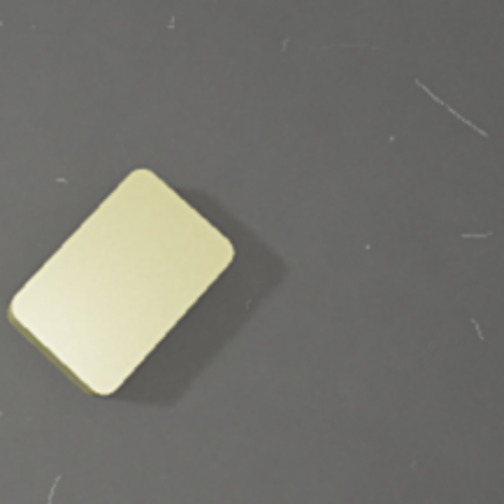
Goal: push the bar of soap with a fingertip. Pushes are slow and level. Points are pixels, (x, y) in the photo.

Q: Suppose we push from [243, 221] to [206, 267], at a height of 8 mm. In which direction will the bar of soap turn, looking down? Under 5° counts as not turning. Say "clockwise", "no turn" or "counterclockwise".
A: clockwise
